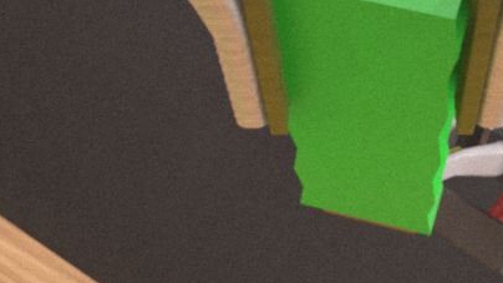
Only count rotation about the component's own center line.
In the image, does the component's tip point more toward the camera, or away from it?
Away

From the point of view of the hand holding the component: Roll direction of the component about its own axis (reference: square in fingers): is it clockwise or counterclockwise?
Clockwise

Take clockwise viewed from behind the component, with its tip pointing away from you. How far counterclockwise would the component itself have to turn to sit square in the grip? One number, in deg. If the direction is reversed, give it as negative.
15.5

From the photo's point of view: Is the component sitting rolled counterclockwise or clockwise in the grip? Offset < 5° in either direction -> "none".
Clockwise
